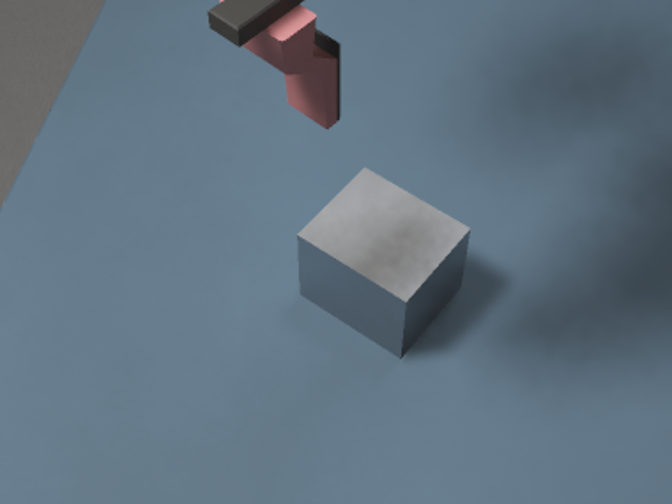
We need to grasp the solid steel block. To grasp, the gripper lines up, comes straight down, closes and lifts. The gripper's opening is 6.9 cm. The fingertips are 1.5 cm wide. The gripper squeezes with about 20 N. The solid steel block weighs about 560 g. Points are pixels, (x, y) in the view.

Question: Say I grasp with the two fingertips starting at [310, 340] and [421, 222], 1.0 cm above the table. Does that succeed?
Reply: Yes
